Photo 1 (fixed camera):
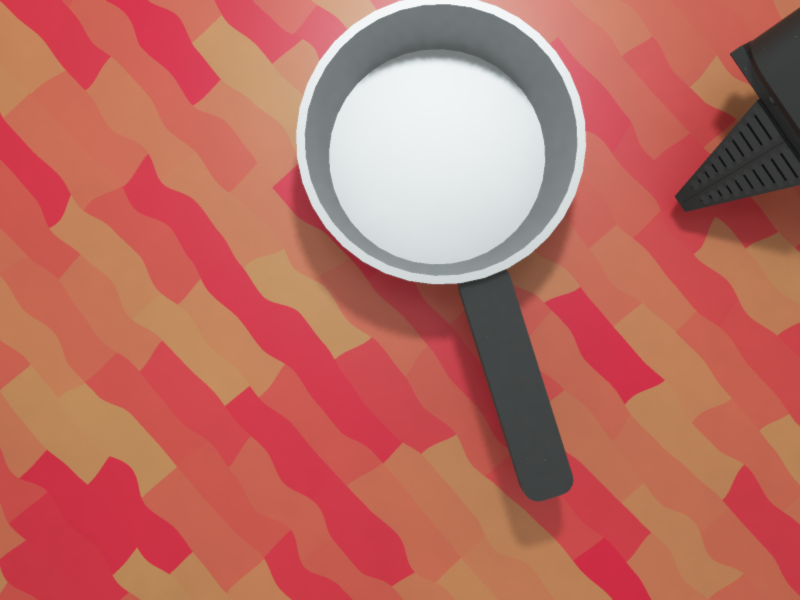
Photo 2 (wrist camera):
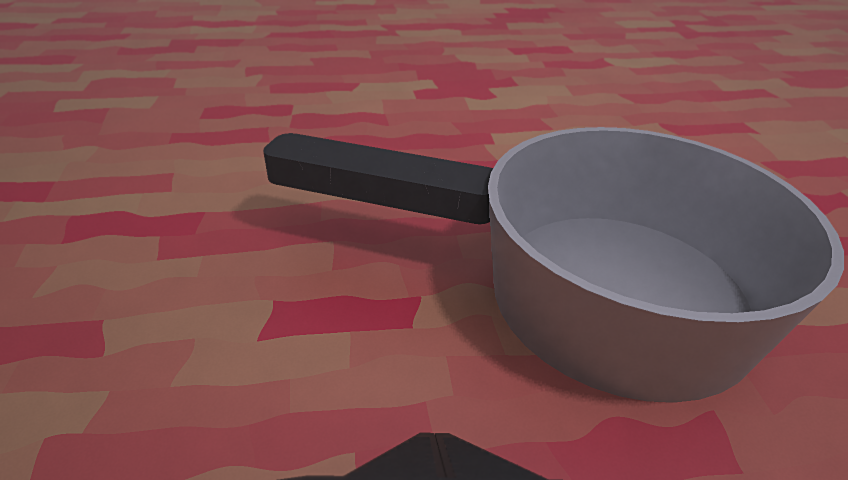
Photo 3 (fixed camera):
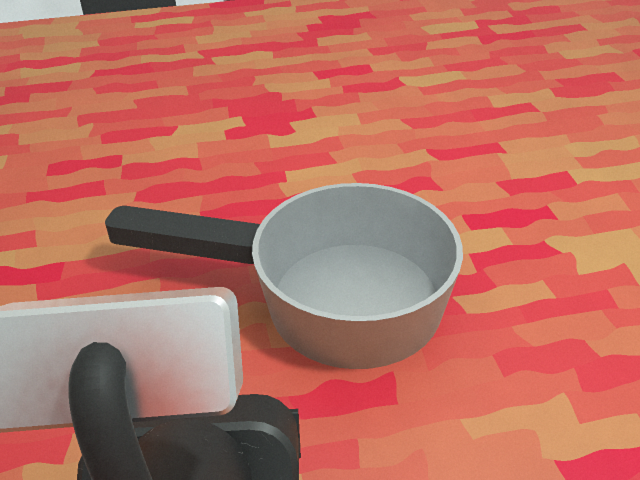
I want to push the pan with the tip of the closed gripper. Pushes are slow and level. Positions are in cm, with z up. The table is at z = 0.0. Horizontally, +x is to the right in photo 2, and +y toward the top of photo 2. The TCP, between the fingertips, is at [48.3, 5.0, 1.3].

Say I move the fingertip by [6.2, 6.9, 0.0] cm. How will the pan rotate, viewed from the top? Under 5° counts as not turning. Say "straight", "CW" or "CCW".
straight

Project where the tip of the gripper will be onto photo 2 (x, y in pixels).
[588, 288]
